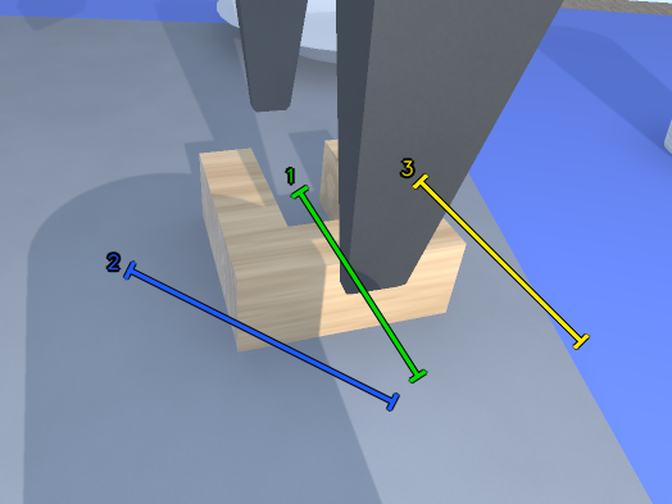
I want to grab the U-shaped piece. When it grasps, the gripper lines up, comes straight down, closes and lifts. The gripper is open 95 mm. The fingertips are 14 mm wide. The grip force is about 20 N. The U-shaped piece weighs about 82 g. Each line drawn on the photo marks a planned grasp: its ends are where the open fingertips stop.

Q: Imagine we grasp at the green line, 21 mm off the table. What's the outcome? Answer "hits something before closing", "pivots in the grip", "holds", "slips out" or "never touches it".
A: holds
